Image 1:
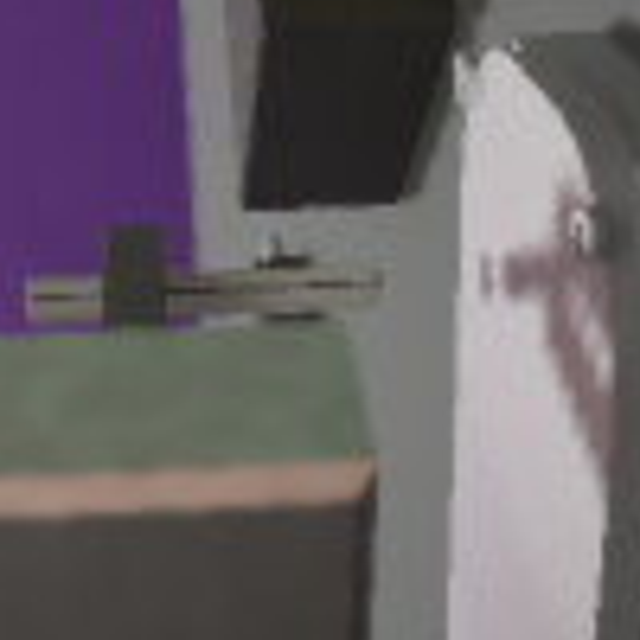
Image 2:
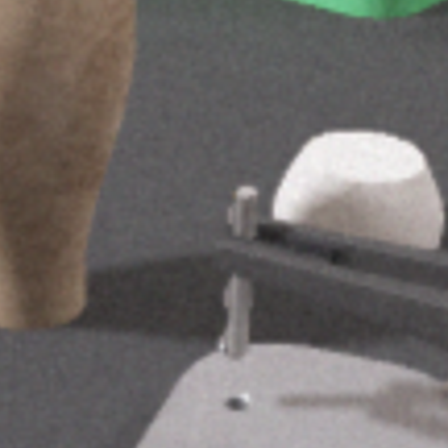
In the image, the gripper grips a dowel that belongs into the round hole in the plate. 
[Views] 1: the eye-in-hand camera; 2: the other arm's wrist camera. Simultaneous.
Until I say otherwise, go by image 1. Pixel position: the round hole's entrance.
(485, 278)
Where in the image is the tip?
(385, 285)
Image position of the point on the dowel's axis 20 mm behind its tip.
(165, 295)
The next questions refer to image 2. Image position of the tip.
(235, 358)
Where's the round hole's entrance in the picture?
(237, 402)
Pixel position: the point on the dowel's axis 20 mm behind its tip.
(240, 257)
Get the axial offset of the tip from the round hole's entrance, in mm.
9.1
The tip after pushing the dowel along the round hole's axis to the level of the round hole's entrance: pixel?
(232, 402)
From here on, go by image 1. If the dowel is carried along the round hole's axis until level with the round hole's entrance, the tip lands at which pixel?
(483, 280)
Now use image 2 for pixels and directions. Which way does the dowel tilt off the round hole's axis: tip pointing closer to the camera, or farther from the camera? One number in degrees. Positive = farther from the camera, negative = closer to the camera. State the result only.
0
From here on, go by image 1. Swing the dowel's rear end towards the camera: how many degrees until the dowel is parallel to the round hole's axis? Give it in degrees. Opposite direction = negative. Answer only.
0
